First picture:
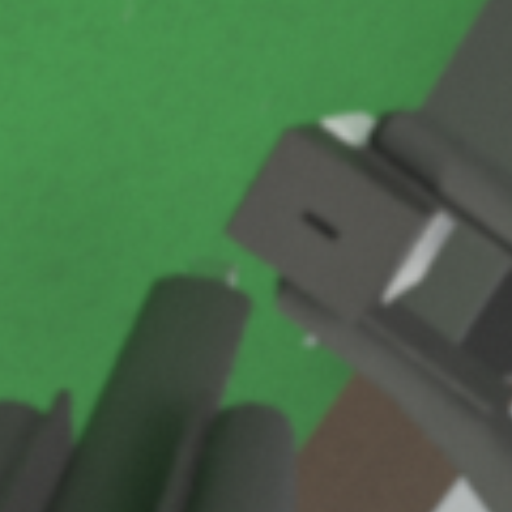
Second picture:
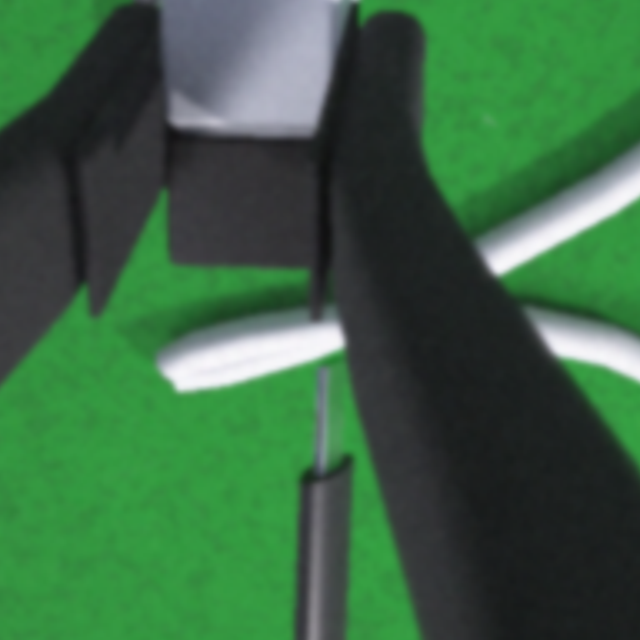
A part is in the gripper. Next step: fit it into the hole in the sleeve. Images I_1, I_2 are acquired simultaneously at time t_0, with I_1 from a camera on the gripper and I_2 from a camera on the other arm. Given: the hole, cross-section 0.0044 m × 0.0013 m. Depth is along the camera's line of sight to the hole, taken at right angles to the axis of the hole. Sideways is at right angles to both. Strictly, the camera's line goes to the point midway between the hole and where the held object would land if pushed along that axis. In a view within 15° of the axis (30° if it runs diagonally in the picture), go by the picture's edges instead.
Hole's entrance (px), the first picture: [320, 225]
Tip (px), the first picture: [214, 263]
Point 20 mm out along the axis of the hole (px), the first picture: [257, 251]
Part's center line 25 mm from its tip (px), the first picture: [178, 354]
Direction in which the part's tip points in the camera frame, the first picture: [-0.05, -0.36, 0.93]
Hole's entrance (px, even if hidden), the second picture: [268, 228]
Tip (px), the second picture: [331, 361]
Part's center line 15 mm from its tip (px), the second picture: [325, 530]
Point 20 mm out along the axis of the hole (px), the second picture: [270, 439]
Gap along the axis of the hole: 14.5 mm
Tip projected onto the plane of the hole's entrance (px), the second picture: [332, 211]
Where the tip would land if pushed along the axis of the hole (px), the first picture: [263, 244]
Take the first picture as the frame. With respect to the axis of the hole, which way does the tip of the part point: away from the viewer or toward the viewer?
Away
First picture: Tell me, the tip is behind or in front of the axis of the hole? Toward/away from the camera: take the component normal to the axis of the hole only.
Behind
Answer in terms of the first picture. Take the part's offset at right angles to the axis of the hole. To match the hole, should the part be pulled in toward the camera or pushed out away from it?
Pulled in
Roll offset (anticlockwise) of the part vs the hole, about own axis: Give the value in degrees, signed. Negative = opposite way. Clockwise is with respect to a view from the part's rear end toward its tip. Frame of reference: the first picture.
+21
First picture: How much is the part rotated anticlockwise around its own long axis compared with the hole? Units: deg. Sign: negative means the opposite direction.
+21
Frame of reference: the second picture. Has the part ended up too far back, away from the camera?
Yes
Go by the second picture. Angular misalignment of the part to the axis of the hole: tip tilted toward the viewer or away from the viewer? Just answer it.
Away
